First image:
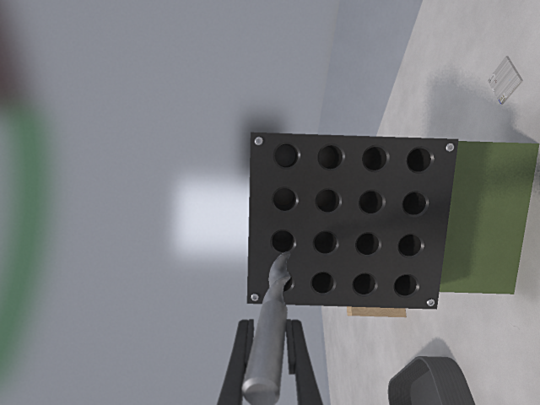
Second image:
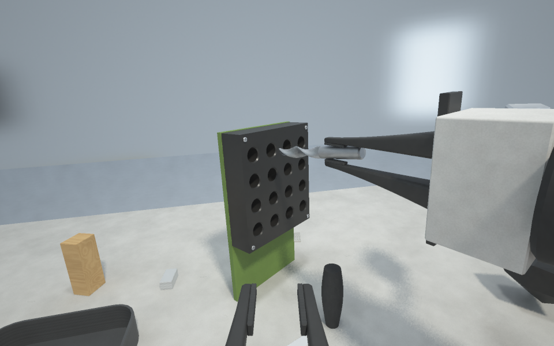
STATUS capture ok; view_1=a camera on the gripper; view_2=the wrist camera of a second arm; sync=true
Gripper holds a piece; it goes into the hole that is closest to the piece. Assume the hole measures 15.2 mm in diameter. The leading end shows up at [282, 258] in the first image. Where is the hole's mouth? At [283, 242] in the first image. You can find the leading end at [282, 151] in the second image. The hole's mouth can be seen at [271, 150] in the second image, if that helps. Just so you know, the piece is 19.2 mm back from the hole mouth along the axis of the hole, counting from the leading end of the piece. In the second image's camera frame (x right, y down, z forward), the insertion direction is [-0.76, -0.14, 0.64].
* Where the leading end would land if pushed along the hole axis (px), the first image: [281, 248]
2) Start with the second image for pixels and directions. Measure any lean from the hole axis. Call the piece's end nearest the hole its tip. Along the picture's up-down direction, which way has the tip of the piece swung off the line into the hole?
Downward
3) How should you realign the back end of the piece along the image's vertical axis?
Tilt it down
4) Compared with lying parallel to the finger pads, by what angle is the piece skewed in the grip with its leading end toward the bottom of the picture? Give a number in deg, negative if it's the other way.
+6.4
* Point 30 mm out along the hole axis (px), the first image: [285, 256]
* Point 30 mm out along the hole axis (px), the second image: [292, 152]
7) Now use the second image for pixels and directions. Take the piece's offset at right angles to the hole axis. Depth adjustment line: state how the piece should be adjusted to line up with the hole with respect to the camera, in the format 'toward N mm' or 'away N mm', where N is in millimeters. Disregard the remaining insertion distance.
away 4.6 mm
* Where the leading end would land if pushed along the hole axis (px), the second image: [268, 150]
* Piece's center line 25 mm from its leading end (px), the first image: [279, 278]
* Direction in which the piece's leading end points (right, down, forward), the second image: [-0.67, -0.06, 0.74]
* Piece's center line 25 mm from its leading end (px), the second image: [299, 152]
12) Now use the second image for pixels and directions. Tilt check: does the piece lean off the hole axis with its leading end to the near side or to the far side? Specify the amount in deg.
Far side, 7.7 degrees
